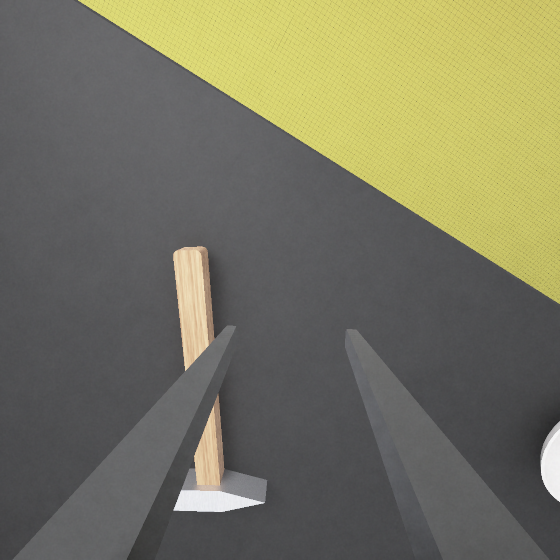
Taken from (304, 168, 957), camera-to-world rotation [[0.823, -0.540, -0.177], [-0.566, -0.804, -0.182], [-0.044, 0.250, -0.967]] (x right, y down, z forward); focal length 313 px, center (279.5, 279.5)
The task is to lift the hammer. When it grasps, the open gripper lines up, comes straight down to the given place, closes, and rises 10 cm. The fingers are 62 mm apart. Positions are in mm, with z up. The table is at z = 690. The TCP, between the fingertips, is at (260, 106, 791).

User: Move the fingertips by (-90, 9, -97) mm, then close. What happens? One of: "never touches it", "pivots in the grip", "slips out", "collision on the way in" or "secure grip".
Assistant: pivots in the grip
